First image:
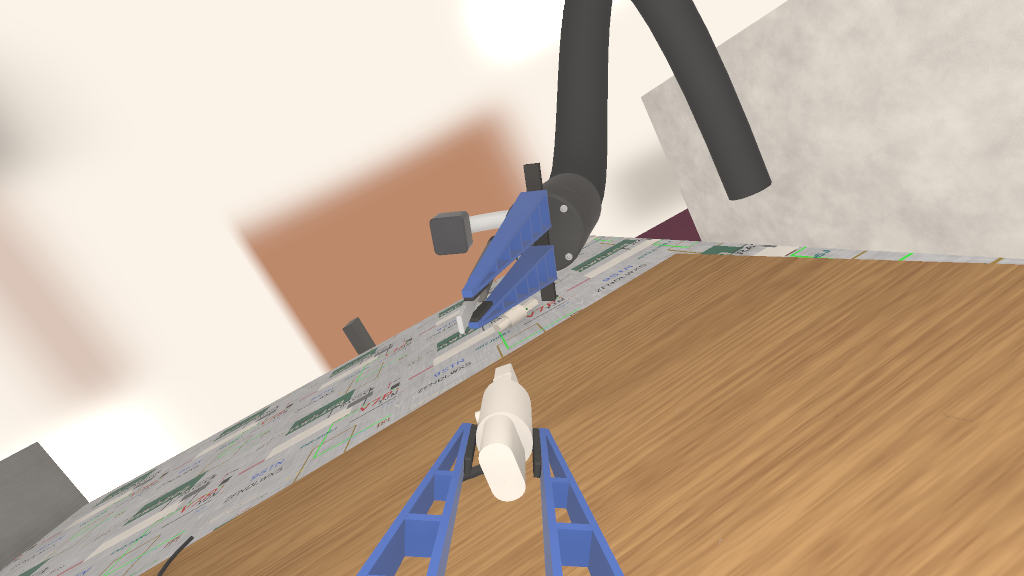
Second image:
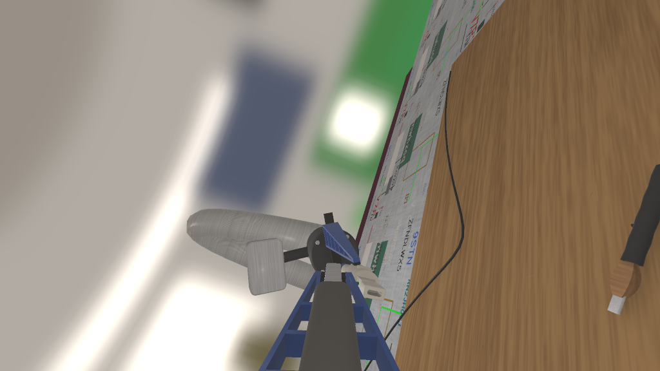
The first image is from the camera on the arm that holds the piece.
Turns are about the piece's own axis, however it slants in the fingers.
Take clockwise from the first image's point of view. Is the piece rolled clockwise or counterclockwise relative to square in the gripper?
counterclockwise
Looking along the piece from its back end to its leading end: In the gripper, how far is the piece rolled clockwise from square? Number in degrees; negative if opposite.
-24.1
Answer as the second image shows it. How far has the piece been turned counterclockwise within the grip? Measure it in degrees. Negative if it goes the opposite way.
-24.1
